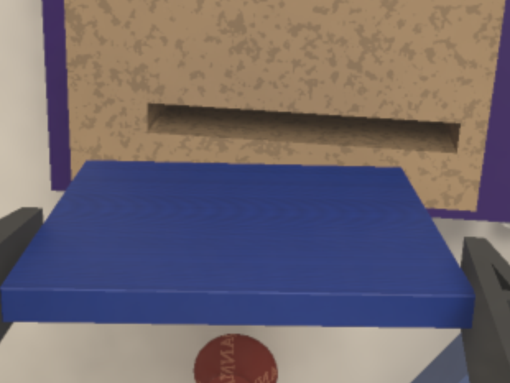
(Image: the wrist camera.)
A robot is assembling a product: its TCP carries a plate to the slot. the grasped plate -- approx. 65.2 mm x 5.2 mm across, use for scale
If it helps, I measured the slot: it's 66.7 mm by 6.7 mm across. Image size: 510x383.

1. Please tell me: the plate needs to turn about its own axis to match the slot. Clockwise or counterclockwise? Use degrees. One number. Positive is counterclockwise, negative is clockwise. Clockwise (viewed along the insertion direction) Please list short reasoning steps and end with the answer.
Across its leading end, its midline runs from (86, 171) to (400, 178)
Matched to the slot, that would run from (86, 169) to (399, 180)
So it's rolled about 1° counterclockwise
So: -1
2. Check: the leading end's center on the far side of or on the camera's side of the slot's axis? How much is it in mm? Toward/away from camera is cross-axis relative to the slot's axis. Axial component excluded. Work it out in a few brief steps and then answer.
Leading end at (244, 175), slot at (301, 128)
Gap along the axis ≈ 8.2 mm
Pushed straight in, it lands at (248, 162)
Its miss has a component of 46.1 px away from the camera
Scale that way ≈ 4.42 px/mm
Offset = 46.1 / 4.42 = 10.4 mm
So: 10.4 mm to the far side
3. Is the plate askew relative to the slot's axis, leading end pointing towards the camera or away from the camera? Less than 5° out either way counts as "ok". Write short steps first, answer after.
If it were straight, the plate would be seen about 20° from end-on
It's seen about 17° from end-on
Its tail end leans 20 - 17 = 3° towards the camera, so its leading end points away from the camera
So: ok
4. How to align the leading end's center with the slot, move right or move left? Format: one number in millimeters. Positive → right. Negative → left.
9.2
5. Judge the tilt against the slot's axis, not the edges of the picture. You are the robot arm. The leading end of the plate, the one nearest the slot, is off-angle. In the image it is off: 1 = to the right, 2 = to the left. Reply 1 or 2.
2
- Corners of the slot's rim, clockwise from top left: (146, 102), (460, 123), (457, 153), (147, 132)
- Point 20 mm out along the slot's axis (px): (296, 157)
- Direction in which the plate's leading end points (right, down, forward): [-0.03, -0.31, 0.95]
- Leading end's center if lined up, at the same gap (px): (299, 139)
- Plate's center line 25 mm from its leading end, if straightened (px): (229, 221)
